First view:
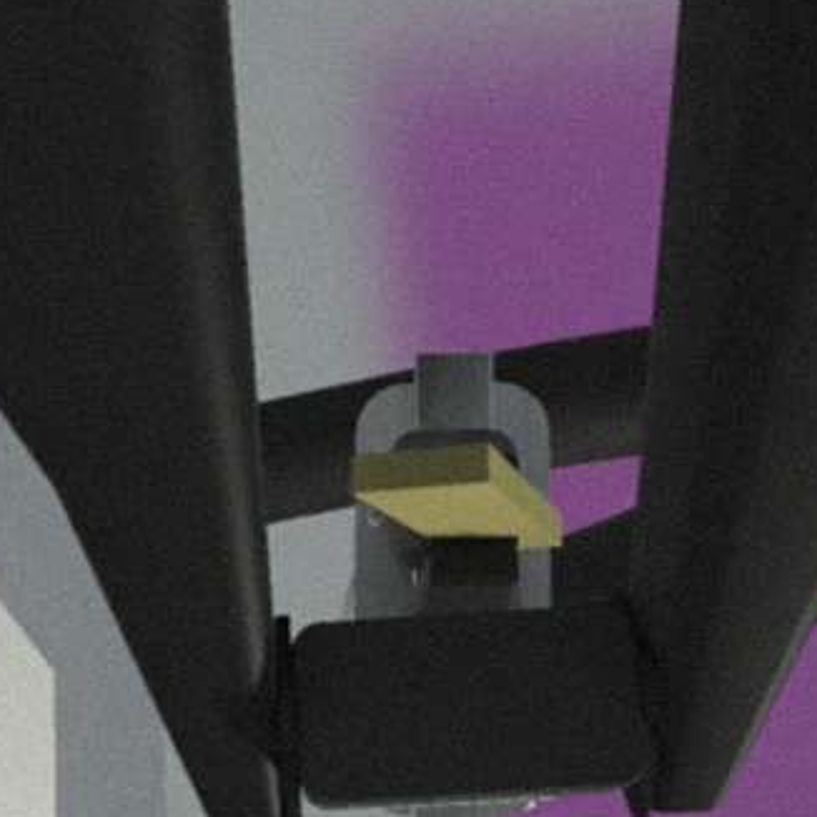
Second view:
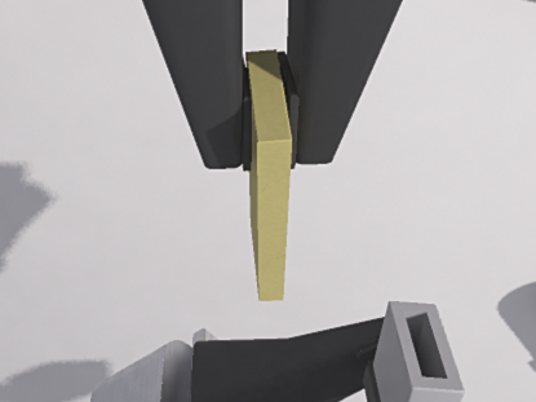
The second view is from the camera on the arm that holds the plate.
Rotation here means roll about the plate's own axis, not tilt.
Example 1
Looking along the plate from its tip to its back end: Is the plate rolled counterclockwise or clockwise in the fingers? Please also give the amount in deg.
counterclockwise, 0.5°
